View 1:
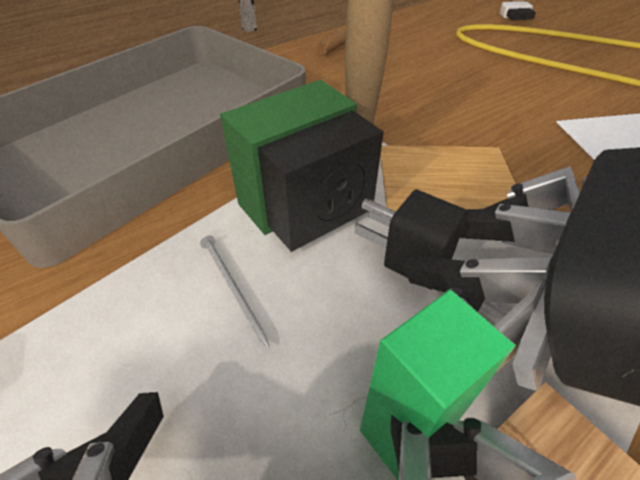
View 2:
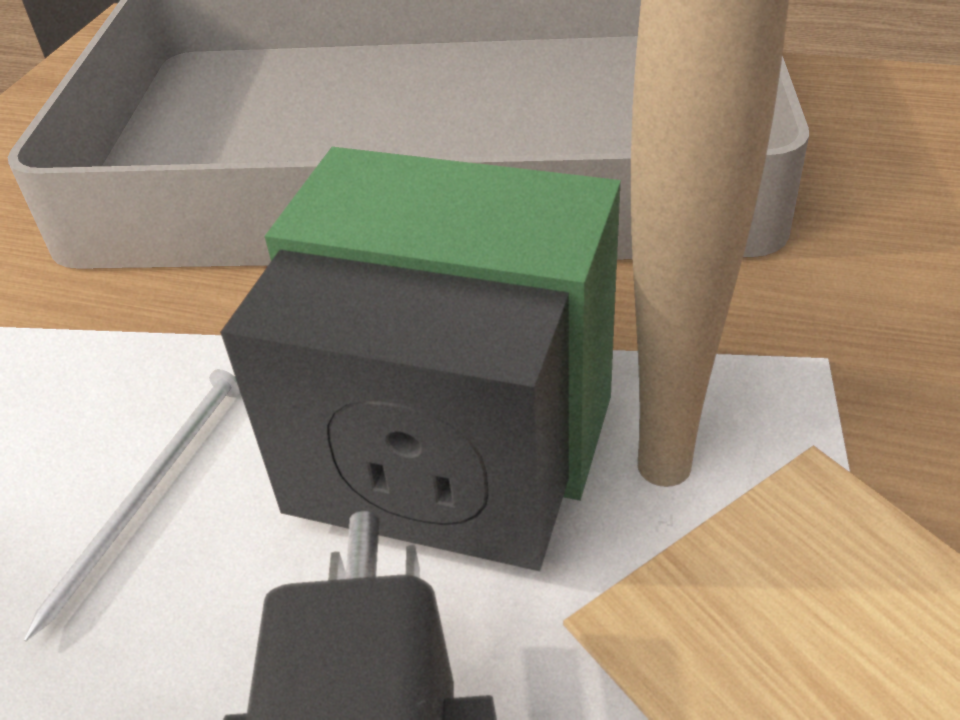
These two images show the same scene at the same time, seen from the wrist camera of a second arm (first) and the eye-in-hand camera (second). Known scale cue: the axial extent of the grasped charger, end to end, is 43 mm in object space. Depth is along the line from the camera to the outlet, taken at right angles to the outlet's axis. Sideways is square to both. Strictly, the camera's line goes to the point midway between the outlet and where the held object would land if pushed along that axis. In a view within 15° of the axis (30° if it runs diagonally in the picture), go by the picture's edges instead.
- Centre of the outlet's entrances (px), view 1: (340, 193)
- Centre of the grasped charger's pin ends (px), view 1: (363, 212)
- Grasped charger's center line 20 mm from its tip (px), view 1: (401, 229)
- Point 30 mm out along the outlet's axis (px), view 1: (381, 229)
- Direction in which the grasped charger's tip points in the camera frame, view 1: [-0.81, -0.42, 0.40]
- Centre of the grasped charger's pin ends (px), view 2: (370, 540)
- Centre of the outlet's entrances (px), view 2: (407, 466)
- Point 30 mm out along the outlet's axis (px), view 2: (341, 609)
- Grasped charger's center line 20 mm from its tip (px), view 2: (364, 648)
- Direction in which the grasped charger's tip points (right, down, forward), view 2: [-0.03, -0.68, 0.73]
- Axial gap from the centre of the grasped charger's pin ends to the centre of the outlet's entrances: 1.7 cm
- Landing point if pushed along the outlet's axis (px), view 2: (406, 463)
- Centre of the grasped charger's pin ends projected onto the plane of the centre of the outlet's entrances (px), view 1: (340, 192)
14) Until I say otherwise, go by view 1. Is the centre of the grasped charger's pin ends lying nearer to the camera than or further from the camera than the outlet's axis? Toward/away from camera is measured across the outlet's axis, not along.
Nearer
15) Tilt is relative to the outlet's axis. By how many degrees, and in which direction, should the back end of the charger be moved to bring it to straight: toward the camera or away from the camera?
11°, toward the camera
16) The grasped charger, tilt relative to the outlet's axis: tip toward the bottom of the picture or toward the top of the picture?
Down
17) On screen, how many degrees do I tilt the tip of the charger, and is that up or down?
16°, up
